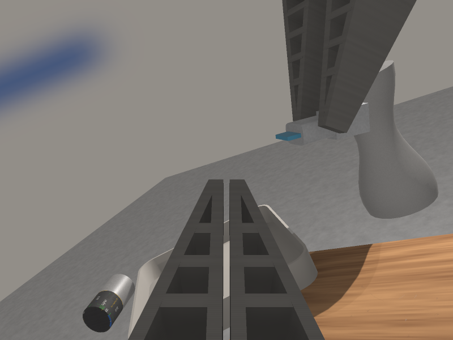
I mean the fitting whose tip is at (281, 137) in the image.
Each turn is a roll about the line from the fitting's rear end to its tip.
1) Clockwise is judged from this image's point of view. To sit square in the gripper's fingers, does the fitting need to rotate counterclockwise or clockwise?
Counterclockwise
